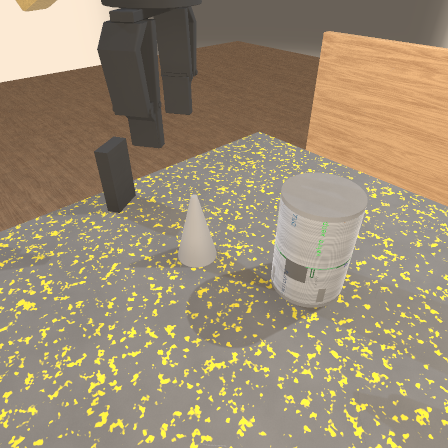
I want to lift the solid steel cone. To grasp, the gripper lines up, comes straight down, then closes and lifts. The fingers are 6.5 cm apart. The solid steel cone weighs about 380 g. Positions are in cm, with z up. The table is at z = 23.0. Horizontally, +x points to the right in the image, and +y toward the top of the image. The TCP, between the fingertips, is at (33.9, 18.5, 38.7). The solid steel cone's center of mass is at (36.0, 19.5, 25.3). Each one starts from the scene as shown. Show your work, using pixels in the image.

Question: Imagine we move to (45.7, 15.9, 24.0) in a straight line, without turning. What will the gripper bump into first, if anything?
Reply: Path of the gripper's tip: (165, 127) to (286, 270)
Height above the table: 15.7 cm to 1.0 cm
After 17.1 cm, a finger hits the can at (297, 208).
Answer: The can

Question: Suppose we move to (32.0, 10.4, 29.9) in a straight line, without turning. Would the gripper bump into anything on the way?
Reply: Path of the gripper's tip: (165, 127) to (140, 264)
Height above the table: 15.7 cm to 6.9 cm
Nothing is in the way.
Answer: No.

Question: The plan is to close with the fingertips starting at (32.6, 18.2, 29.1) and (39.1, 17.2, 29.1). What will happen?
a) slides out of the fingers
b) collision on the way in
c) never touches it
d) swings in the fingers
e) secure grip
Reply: Open fingertips: (161, 218) and (224, 224)
Their height above the table: 6.1 cm
Way in: clear.
The fingers overlap it by 0.2 cm from their tips.
They meet a corner or a slope.
That's too steep for friction to hold.
Answer: a

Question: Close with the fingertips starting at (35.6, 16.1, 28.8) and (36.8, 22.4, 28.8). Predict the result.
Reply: Open fingertips: (188, 233) and (204, 197)
Their height above the table: 5.8 cm
Way in: clear.
The fingers overlap it by 2.1 cm from their tips.
Width at the pads: 1.6 cm
Once gripped, the pads press on it about 15° from head-on.
Weight: about 380 g
Center of mass: (196, 238), 0.0 cm horizontally from the middle of where it's gripped
The pads can hold that.
Answer: It's held firmly, and lifts cleanly.

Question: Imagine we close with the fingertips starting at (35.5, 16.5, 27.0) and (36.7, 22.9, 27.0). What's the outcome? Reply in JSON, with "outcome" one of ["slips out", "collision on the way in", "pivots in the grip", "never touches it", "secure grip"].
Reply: Open fingertips: (189, 244) and (203, 209)
Their height above the table: 4.0 cm
Way in: clear.
The fingers overlap it by 4.0 cm from their tips.
Width at the pads: 2.5 cm
Once gripped, the pads press on it about 15° from head-on.
Weight: about 380 g
Center of mass: (196, 238), 0.0 cm horizontally from the middle of where it's gripped
The pads can hold that.
Answer: {"outcome": "secure grip"}
